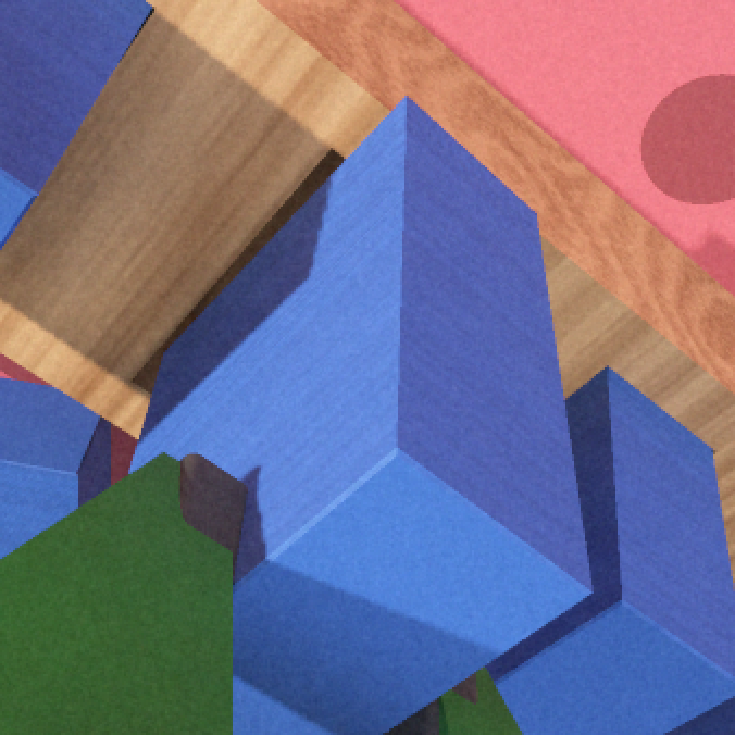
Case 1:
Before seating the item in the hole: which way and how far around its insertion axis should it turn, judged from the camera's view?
counterclockwise 3.0°
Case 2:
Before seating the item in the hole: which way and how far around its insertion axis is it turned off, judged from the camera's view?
clockwise 3.0°
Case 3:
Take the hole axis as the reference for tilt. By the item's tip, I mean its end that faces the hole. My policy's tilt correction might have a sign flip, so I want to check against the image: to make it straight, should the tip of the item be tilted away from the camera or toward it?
The tip should be tilted toward the camera.
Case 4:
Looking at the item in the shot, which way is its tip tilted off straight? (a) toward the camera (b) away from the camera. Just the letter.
b
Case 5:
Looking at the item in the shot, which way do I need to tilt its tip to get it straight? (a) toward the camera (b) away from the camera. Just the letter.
a
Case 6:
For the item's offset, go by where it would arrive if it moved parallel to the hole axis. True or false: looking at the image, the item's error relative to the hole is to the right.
True
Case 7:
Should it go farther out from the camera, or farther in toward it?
Farther out from the camera, 9.9 mm.
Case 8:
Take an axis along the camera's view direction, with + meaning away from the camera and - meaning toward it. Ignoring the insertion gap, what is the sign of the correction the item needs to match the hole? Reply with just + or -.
+
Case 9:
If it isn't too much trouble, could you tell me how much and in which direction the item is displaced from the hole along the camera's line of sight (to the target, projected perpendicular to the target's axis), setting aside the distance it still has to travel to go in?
9.9 mm toward the camera
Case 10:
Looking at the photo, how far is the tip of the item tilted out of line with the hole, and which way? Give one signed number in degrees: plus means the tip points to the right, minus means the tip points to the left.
-3.2°
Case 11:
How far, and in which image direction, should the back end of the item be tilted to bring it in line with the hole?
3.2° to the left
